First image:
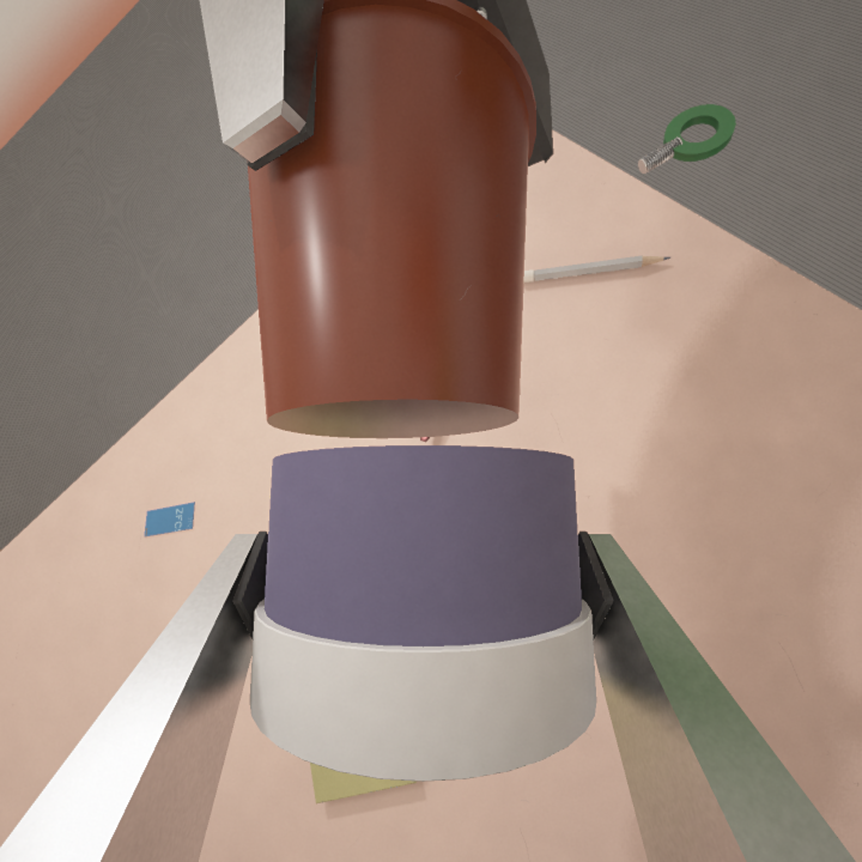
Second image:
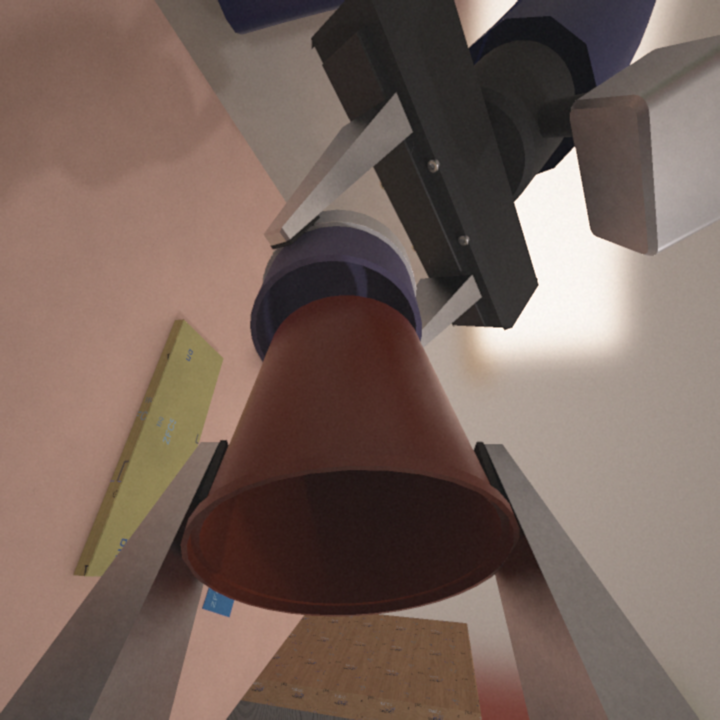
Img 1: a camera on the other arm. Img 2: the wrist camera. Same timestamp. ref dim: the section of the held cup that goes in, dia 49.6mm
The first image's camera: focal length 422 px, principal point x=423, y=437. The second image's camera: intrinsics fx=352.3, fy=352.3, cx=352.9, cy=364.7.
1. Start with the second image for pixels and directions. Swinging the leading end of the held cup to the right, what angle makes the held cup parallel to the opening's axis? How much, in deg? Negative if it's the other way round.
3
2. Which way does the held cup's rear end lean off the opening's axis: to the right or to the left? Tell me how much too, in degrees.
3° right
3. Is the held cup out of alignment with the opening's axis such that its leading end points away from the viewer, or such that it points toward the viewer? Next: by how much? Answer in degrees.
0°
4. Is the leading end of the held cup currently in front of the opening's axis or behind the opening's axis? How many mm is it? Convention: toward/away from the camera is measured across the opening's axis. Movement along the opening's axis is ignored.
4 mm behind
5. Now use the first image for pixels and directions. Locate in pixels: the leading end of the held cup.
x=395, y=424
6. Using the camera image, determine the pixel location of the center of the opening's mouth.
x=423, y=464
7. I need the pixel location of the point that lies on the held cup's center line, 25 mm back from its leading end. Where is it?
x=393, y=307
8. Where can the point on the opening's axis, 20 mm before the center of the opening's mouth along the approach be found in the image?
x=423, y=369
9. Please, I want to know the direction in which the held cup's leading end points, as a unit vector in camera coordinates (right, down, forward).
[0.03, 0.99, -0.12]
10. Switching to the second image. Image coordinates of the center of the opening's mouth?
x=336, y=337
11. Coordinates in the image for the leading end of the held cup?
x=345, y=363
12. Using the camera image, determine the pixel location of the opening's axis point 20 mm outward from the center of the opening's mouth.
x=333, y=375
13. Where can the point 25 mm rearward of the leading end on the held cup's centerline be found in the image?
x=347, y=419
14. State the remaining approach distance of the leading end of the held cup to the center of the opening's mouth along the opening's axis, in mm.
8 mm
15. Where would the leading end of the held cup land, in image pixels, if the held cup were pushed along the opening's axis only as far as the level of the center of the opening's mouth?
x=346, y=348
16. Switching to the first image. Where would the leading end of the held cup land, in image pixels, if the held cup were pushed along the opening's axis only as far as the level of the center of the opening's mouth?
x=395, y=464
